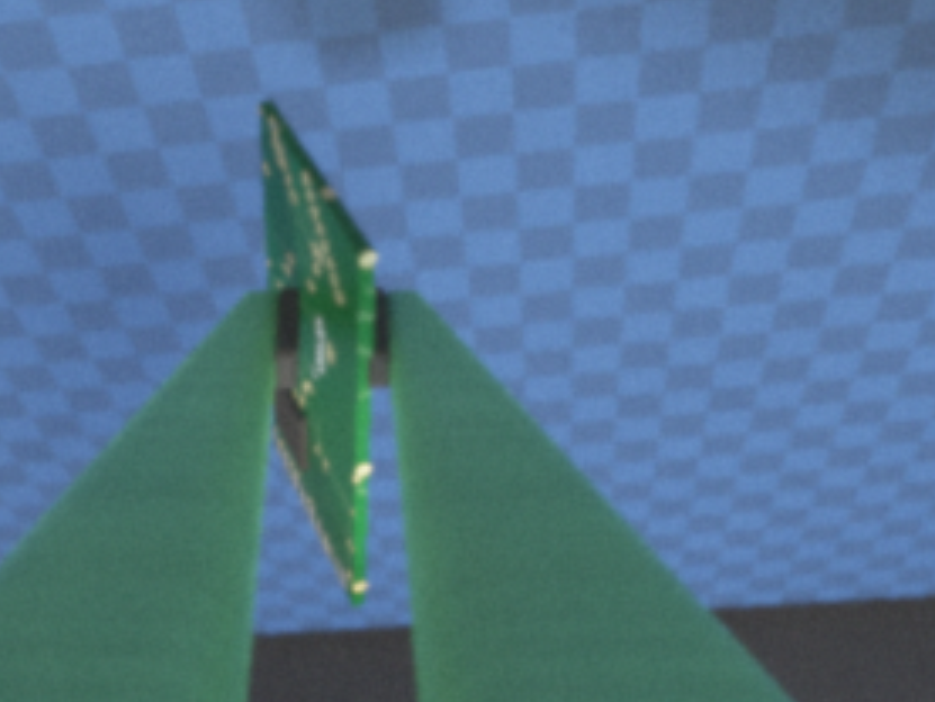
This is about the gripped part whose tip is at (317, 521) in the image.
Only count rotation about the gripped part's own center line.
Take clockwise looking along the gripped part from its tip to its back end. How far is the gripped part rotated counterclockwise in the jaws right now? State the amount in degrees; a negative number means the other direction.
-23
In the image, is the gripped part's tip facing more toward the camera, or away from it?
away
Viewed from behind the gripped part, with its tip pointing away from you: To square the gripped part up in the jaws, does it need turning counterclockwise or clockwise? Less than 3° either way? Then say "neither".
clockwise
